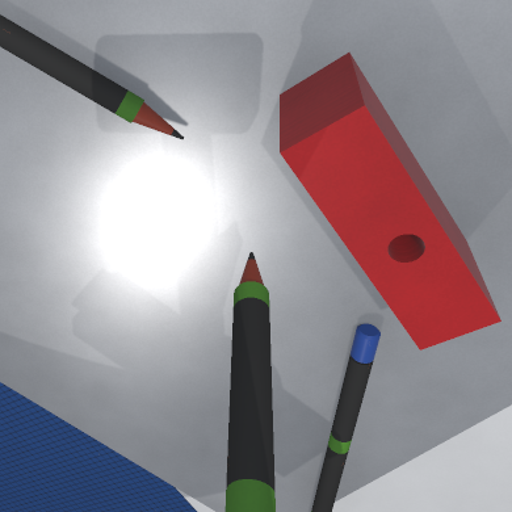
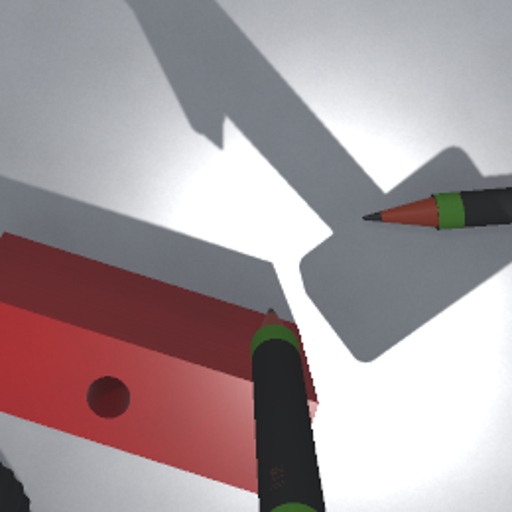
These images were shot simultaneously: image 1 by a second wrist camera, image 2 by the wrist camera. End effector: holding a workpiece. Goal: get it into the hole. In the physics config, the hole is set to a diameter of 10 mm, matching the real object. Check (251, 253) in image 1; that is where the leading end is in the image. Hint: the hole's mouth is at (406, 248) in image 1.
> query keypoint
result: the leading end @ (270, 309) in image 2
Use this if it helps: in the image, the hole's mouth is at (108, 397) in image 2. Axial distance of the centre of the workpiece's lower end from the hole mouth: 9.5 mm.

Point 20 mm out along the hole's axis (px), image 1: (418, 291)
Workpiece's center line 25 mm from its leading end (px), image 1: (251, 311)
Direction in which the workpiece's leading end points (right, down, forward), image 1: [0.16, -0.56, 0.81]
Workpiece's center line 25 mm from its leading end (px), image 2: (276, 362)
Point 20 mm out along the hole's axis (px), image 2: (100, 444)
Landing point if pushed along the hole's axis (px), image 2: (267, 292)
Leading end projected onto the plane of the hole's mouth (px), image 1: (252, 234)

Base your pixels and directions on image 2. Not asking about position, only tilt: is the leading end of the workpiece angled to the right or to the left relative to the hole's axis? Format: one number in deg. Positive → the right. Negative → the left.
2

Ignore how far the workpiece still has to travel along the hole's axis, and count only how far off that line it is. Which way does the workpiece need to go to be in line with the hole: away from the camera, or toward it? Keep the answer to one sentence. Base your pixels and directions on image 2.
It needs to go away from the camera.
